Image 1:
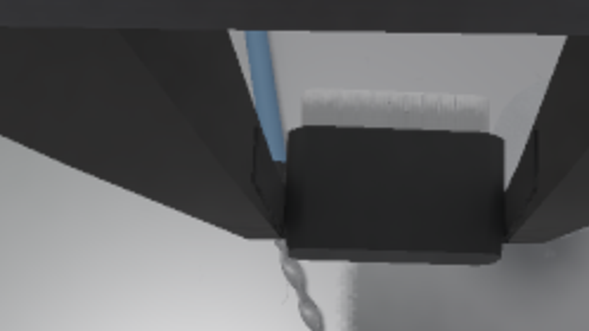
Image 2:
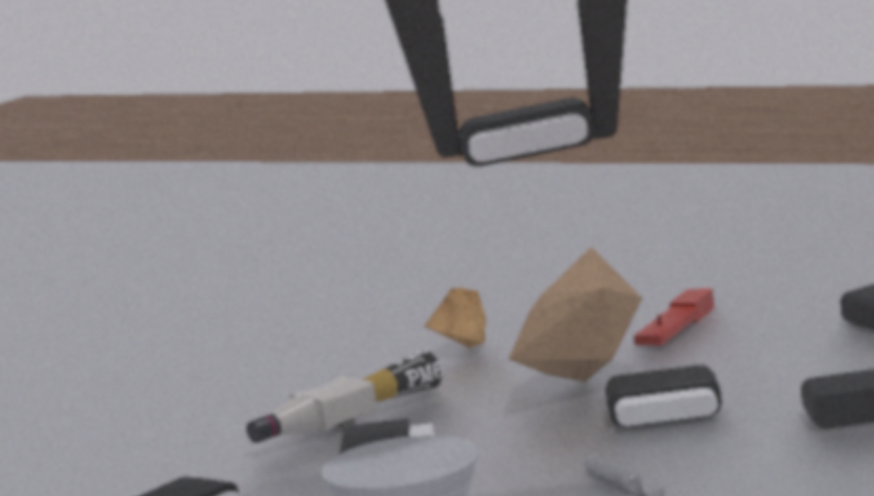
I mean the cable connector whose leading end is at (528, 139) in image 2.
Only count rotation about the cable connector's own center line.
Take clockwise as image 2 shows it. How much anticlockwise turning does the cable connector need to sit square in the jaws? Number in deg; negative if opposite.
-5
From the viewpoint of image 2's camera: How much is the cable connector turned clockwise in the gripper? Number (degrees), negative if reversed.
-5
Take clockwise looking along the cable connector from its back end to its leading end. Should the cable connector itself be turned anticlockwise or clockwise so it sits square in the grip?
Anticlockwise
